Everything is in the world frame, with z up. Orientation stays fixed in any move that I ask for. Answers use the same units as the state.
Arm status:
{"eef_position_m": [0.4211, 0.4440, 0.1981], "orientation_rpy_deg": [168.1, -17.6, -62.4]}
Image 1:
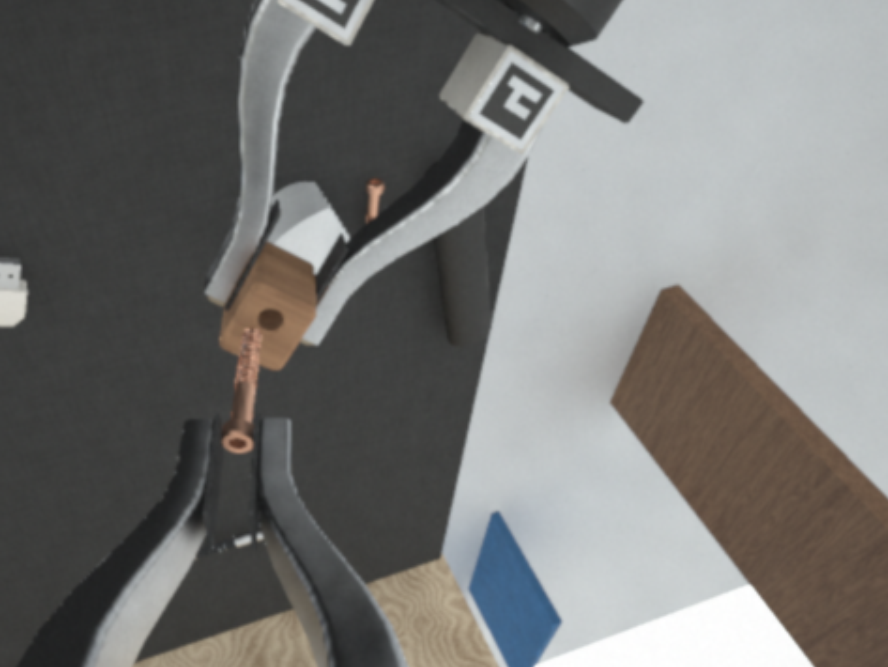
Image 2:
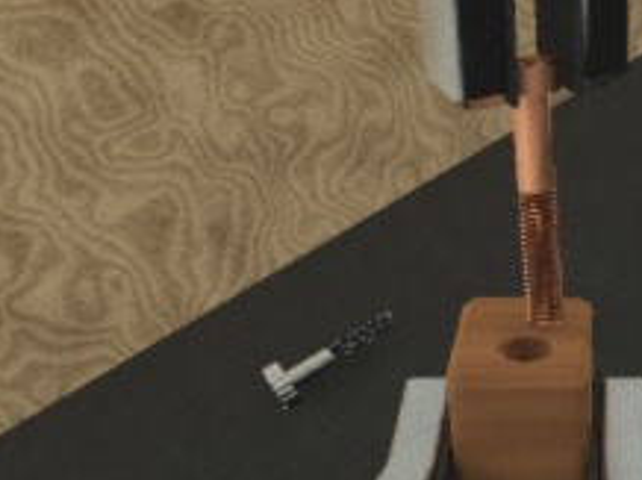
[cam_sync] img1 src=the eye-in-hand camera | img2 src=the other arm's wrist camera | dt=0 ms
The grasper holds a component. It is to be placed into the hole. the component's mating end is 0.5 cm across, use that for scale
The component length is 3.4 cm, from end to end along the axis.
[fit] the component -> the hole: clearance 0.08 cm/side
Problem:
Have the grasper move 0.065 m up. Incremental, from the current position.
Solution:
[0.0000, 0.0000, 0.0650]
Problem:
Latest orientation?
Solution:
[168.1, -17.6, -62.4]
